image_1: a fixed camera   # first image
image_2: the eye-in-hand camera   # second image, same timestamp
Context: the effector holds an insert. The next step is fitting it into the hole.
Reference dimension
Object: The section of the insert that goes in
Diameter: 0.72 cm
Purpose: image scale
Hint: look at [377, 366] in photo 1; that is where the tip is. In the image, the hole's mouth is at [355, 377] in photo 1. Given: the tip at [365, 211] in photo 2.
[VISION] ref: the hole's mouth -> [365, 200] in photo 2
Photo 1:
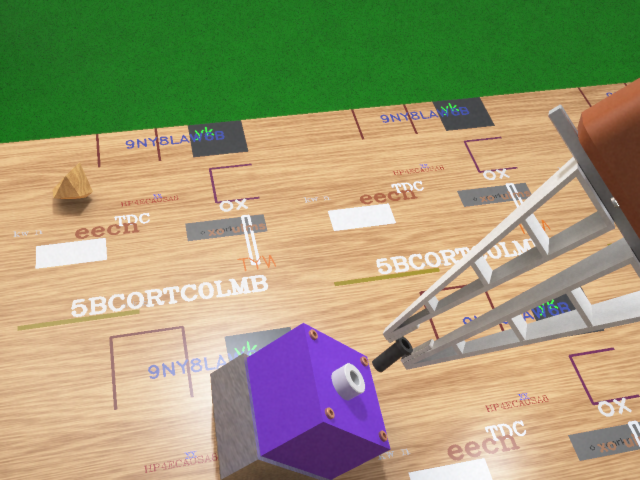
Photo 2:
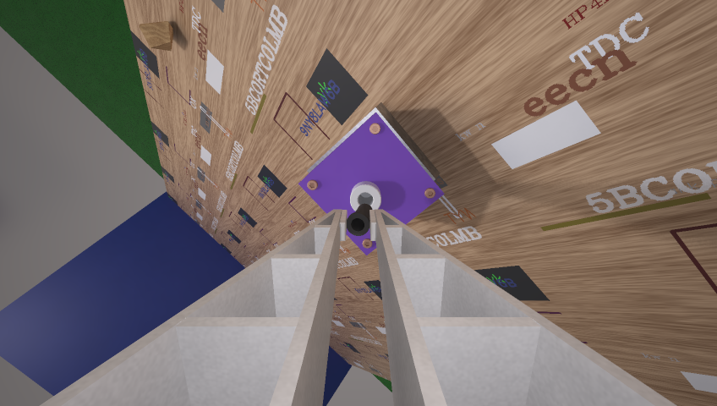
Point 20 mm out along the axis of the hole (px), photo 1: [388, 359]
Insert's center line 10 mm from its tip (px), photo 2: [361, 217]
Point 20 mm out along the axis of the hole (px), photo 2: [364, 212]
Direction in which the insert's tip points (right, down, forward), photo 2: [0.18, -0.28, 0.94]
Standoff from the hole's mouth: 0.0140 m
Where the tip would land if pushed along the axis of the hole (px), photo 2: [365, 202]
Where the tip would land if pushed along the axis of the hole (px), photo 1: [354, 379]

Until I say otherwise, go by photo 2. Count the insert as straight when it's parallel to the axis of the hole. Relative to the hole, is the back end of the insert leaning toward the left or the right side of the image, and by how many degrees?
Toward the left side, 8 degrees

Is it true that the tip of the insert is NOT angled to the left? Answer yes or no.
yes

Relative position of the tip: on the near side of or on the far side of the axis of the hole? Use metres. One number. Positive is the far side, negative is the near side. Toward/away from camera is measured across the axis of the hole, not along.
0.0014

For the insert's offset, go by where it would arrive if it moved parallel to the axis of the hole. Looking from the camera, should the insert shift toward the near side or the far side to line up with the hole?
Near side

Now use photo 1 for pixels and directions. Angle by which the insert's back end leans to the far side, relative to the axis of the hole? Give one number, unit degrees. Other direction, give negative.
-2

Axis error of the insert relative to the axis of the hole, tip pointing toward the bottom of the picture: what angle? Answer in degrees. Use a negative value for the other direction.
8

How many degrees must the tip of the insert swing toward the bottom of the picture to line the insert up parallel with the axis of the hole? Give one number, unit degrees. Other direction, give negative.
-8
